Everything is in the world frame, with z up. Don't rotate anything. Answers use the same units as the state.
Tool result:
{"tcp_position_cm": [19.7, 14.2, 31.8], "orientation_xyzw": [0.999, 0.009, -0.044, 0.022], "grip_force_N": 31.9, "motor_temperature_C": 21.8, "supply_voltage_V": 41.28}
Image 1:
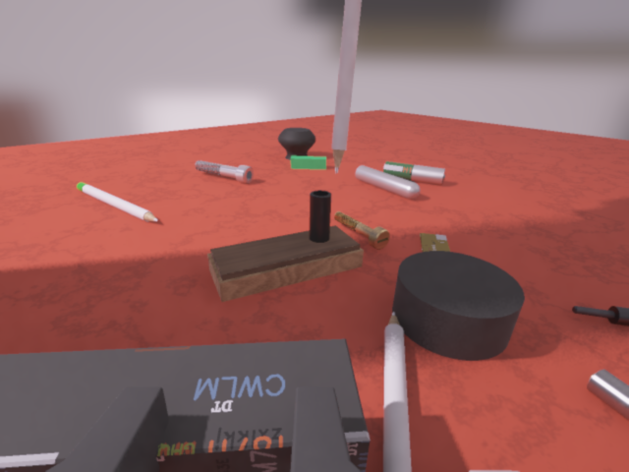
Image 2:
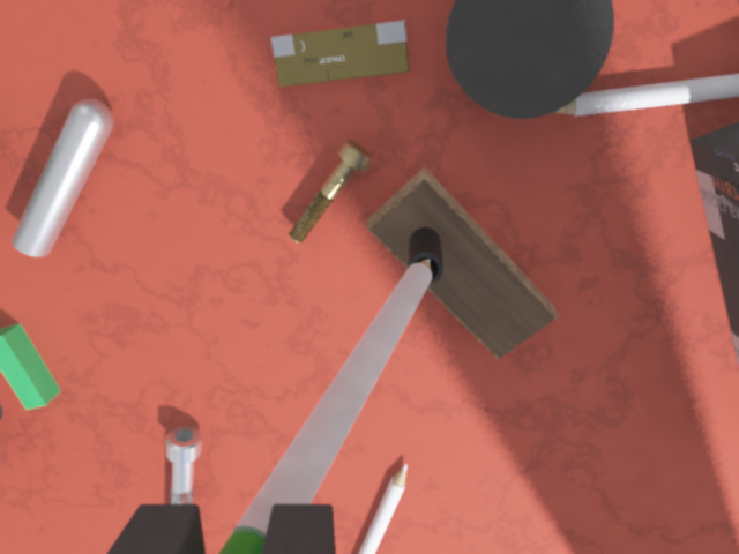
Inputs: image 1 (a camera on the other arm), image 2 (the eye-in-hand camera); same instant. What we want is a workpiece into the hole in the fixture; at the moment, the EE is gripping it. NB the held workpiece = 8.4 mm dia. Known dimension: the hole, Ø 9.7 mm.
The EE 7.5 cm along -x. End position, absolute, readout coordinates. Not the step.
[12.2, 14.2, 31.8]
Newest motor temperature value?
21.8 C
